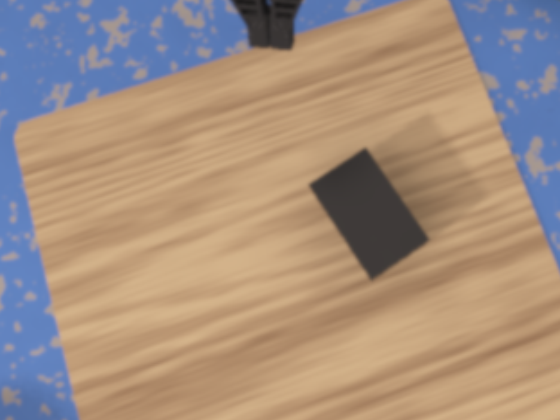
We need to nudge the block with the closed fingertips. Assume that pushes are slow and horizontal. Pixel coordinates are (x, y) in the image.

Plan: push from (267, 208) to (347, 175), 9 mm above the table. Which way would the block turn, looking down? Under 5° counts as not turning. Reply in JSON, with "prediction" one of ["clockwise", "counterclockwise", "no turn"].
{"prediction": "clockwise"}
